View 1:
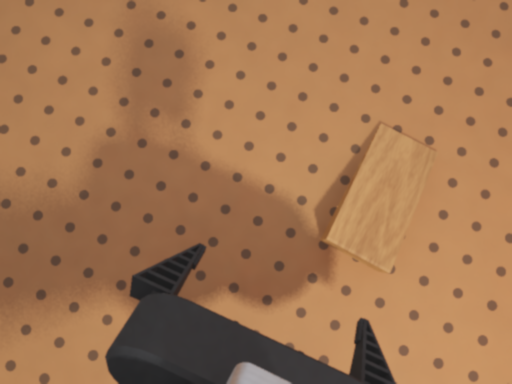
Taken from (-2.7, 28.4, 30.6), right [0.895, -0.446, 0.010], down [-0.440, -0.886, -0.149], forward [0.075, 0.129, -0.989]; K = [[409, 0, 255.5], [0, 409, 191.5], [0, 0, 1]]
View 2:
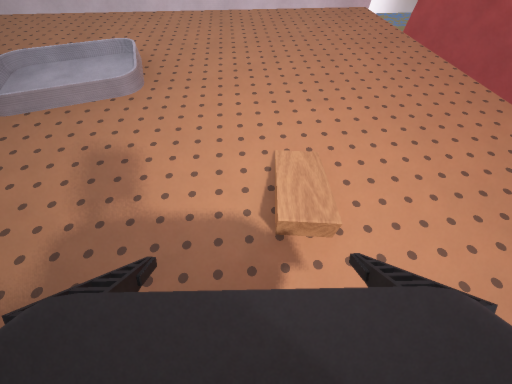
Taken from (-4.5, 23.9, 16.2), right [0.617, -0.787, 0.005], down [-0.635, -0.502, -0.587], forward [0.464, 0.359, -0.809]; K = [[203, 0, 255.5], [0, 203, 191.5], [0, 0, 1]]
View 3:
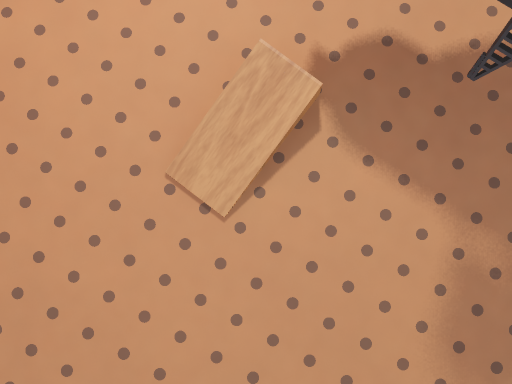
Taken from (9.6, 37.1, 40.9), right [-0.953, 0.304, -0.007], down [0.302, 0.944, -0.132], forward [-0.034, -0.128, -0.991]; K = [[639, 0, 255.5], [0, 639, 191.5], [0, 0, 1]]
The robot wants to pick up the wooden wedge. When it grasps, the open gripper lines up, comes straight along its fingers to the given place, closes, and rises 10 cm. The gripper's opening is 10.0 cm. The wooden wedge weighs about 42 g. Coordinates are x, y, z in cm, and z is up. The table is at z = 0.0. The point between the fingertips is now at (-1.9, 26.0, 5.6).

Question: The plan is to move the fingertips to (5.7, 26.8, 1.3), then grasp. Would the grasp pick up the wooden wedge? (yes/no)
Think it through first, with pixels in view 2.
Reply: Open fingertips: (244, 201) and (357, 200)
Their height above the table: 1.3 cm
Way in: clear.
The fingers overlap it by 2.0 cm from their tips.
Width at the pads: 4.9 cm
Once gripped, the pads press on it about 5° from head-on.
Weight: about 42 g
Center of mass: (302, 194)
The pads can hold that.
Answer: yes

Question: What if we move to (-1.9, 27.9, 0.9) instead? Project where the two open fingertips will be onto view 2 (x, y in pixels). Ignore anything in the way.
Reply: (166, 265) and (301, 262)

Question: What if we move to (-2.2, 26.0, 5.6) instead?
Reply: (152, 265) and (347, 261)

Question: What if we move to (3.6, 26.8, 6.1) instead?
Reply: (219, 182) and (375, 180)

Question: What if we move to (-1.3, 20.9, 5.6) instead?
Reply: (238, 323) and (462, 318)

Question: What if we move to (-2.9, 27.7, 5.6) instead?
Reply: (121, 254) and (310, 251)

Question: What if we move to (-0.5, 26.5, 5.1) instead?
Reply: (175, 238) and (347, 235)

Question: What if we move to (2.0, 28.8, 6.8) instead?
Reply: (174, 175) and (338, 173)
